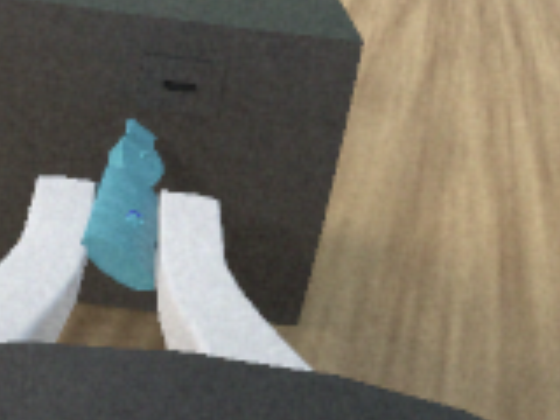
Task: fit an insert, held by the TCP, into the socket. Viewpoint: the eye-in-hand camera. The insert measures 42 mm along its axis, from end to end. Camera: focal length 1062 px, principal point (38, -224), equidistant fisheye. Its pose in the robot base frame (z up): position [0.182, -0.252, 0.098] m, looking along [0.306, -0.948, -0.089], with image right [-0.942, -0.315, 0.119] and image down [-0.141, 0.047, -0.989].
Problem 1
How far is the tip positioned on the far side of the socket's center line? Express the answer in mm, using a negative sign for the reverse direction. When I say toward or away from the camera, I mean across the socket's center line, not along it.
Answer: 5.9
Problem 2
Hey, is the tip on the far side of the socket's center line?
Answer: yes
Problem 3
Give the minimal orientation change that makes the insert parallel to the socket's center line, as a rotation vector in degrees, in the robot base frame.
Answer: [0, 0, 3]
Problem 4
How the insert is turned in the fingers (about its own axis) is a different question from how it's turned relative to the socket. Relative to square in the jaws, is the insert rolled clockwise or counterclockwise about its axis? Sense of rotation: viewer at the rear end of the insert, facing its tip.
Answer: clockwise
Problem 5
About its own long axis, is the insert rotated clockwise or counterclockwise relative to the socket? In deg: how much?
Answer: Can't tell exactly from this view: somewhere between 43° clockwise and 14° clockwise. A closer look or another angle would help.
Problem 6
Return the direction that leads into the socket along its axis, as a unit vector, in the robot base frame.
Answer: [0.21, -0.98, 0.00]
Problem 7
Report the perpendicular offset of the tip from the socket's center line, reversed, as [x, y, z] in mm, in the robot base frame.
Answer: [-4.7, -1.0, 6.7]
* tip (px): (141, 129)
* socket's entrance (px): (179, 87)
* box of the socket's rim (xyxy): [161, 80, 198, 93]
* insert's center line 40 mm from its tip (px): (119, 257)
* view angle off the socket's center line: 21°
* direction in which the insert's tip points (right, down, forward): [0.16, -0.06, 0.99]
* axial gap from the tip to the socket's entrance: 2.6 mm
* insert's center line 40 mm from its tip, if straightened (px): (134, 262)
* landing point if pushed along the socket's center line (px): (142, 122)
